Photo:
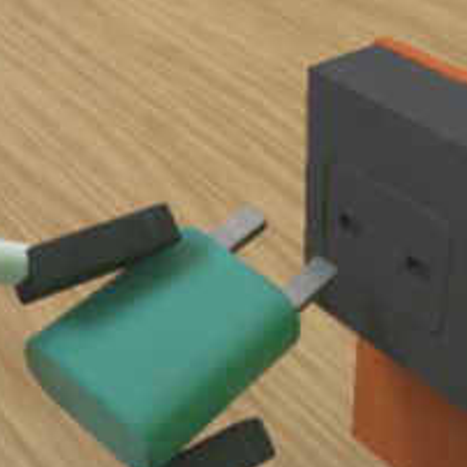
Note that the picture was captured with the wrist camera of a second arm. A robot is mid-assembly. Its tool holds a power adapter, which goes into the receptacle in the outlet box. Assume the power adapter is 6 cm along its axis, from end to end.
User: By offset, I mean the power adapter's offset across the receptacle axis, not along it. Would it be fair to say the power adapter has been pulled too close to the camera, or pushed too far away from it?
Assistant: pushed
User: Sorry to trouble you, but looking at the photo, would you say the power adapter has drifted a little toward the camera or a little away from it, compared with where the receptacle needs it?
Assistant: away
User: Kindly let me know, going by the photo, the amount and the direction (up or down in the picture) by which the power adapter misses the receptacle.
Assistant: Up, 11 mm
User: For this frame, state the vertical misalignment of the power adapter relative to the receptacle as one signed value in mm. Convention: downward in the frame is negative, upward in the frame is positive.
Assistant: +11 mm
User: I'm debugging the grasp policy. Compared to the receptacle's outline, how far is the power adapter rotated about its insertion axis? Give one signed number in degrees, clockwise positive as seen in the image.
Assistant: 14°
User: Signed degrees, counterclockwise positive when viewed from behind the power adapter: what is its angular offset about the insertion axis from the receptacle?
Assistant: -14
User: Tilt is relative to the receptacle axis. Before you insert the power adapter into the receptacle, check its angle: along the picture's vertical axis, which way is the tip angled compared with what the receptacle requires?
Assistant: Up
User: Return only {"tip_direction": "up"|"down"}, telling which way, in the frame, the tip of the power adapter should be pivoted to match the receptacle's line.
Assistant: {"tip_direction": "down"}
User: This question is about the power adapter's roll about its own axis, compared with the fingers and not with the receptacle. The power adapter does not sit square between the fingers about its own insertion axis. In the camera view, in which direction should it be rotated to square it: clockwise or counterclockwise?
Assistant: Clockwise
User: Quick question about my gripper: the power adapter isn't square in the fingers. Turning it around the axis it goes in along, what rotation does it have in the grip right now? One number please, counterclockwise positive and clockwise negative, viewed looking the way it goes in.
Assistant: 31°
